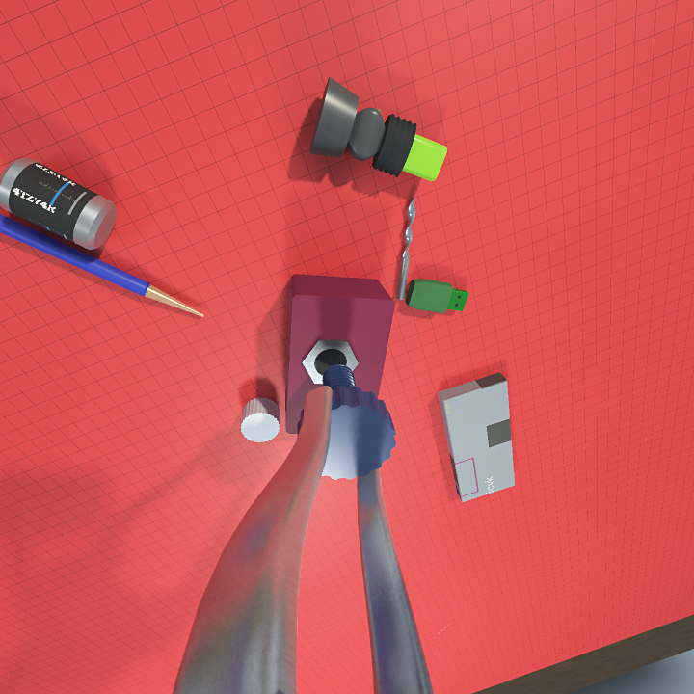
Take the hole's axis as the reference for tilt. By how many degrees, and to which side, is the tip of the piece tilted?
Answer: 3° to the right
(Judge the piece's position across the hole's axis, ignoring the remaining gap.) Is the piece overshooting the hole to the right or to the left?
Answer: right
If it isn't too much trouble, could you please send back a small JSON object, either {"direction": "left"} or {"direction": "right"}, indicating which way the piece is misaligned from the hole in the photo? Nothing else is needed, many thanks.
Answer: {"direction": "right"}
